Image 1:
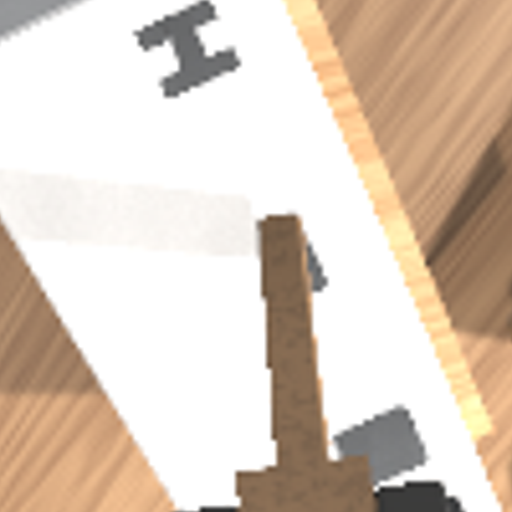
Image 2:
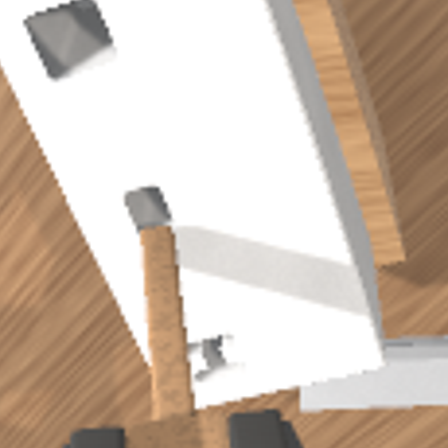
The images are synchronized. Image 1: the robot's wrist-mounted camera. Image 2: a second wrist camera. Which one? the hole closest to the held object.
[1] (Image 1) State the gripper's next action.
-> Swing the held object's rear end 8° right, pivoting on its tip. Roll it 15° counterclockwise, as seen from its rear end. Move the held object 6 mm farther from the camera. Then guide it straight in.
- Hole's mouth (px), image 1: (293, 267)
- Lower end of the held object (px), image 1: (282, 245)
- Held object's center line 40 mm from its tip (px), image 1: (302, 441)
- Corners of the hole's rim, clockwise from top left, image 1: (254, 247), (302, 225), (331, 286), (284, 308)
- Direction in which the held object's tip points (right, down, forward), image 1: [-0.06, -0.61, 0.79]
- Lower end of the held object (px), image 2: (159, 249)
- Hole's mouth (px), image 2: (149, 212)
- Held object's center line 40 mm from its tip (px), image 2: (174, 401)
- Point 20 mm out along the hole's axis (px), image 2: (138, 282)
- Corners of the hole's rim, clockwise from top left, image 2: (119, 193), (157, 182), (179, 232), (141, 242)
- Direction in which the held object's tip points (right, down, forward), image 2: [-0.06, -0.61, 0.79]
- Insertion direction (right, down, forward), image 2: [0.07, -0.64, 0.76]
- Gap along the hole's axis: 3 mm
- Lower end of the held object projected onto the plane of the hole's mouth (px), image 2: (160, 238)
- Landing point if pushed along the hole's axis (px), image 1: (277, 233)
